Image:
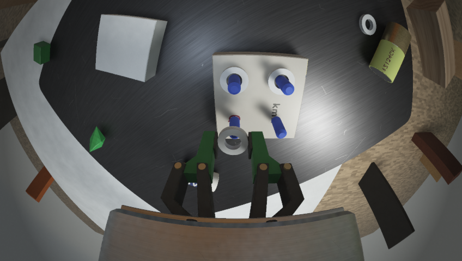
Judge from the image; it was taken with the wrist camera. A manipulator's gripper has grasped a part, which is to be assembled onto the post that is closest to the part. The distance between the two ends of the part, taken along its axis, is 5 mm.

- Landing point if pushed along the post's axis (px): (233, 134)
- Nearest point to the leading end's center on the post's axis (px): (234, 140)
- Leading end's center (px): (233, 139)

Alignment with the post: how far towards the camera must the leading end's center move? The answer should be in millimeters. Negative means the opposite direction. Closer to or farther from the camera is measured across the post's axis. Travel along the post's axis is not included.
-1.0
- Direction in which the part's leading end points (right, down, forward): [0.09, -0.48, 0.87]
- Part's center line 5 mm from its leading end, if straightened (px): (233, 143)
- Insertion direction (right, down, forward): [0.02, -0.55, 0.83]
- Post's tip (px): (234, 135)
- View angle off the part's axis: 32 degrees
